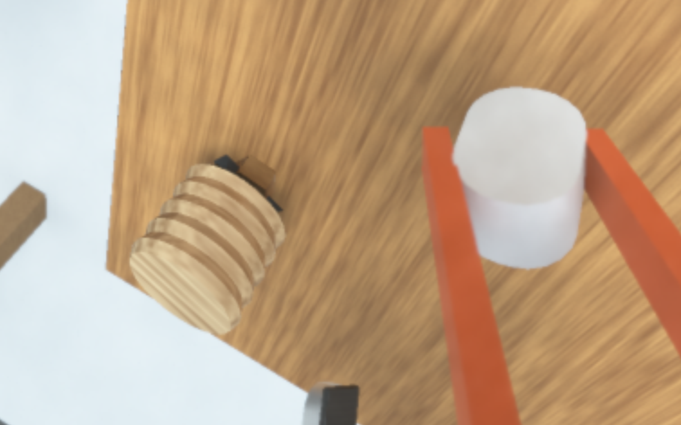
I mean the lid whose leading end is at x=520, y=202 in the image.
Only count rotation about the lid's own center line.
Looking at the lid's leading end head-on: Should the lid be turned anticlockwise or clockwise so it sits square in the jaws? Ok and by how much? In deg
Clockwise, 21°
